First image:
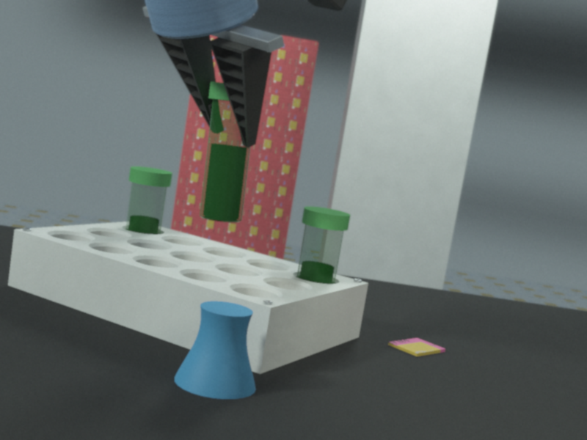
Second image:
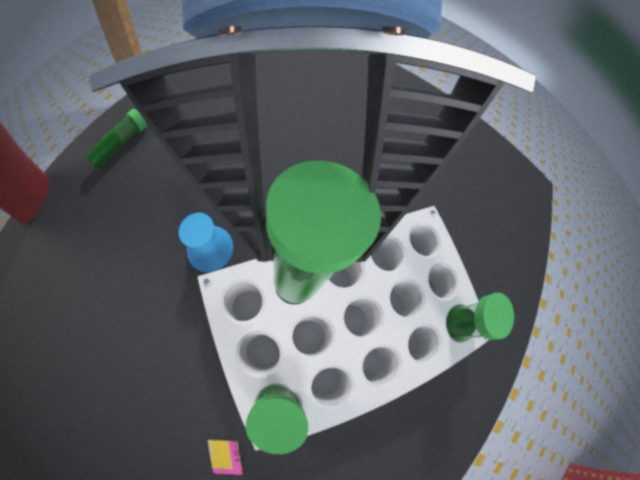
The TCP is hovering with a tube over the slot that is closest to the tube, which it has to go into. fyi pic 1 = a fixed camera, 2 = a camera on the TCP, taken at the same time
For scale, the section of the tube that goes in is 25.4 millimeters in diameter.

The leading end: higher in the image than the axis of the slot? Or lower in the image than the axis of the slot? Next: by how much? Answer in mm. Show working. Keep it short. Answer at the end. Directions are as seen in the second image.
Leading end at [296, 280], slot at [294, 284]
Gap along the axis ≈ 35.0 mm
Pushed straight in, it lands at [294, 292]
Its miss has a component of 7.2 px down in the image
Scale that way ≈ 1.45 px/mm
Offset = 7.2 / 1.45 = 5.0 mm
So: lower, 5.0 mm
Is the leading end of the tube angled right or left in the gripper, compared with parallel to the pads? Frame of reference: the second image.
left
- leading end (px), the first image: [220, 219]
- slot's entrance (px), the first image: [205, 275]
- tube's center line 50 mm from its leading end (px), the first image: [230, 136]
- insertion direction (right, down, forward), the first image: [-0.16, 0.98, 0.14]
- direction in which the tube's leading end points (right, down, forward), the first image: [-0.12, 0.99, 0.12]
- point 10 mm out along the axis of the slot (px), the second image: [295, 281]
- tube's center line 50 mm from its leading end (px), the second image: [309, 247]
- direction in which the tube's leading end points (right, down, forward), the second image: [-0.15, 0.36, 0.92]
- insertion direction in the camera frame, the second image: [-0.10, 0.36, 0.93]
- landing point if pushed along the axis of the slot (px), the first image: [212, 275]
